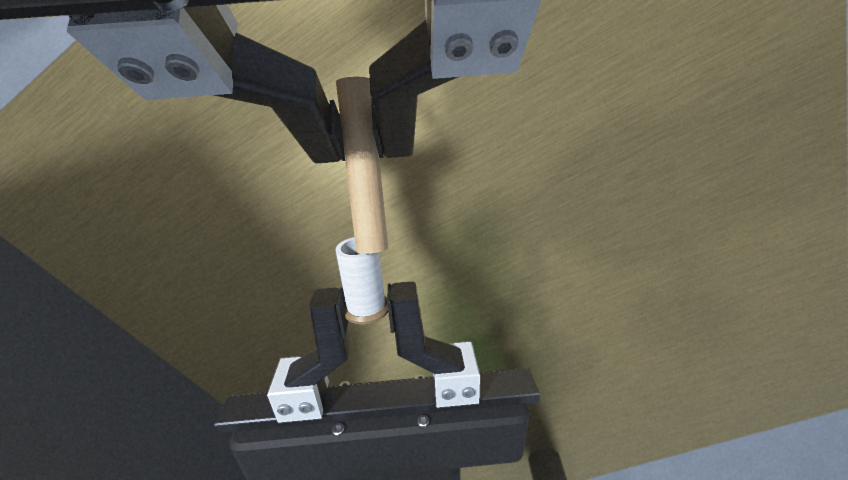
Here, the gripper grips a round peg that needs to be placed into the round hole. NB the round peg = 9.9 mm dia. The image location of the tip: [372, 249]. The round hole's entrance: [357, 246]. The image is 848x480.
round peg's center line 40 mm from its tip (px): [357, 114]
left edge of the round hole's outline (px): [340, 249]
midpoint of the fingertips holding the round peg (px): [362, 144]
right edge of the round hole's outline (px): [373, 244]
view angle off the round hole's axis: 61°
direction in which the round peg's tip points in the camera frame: [0.08, 0.97, 0.21]
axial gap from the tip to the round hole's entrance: 1.7 mm
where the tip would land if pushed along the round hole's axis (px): [373, 254]
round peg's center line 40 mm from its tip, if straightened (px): [353, 114]
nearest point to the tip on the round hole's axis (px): [356, 242]

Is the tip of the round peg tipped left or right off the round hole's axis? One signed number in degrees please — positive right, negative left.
-2

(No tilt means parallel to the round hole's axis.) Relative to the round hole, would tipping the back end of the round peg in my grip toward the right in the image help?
No

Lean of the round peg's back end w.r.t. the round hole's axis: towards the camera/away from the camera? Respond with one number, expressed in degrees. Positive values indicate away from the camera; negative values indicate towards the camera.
16

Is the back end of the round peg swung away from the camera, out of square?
Yes

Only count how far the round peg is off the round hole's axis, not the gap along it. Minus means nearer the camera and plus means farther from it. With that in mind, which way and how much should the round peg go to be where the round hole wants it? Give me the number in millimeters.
+6.3 mm

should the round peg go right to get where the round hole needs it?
no

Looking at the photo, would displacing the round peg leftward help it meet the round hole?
Yes
